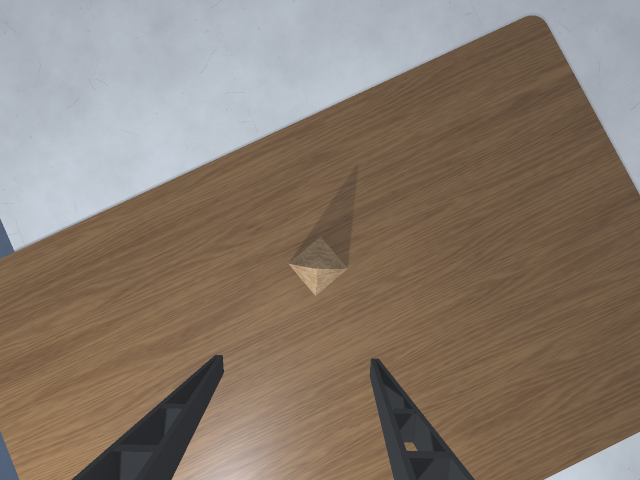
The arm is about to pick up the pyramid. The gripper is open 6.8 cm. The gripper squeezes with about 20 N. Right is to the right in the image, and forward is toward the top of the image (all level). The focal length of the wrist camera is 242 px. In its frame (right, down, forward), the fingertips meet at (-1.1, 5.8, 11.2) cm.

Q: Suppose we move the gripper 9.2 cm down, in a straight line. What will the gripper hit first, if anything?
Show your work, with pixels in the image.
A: Path of the gripper's tip: (296, 365) to (307, 314)
Height above the table: 13.4 cm to 4.2 cm
Nothing is in the way.
Answer: Nothing
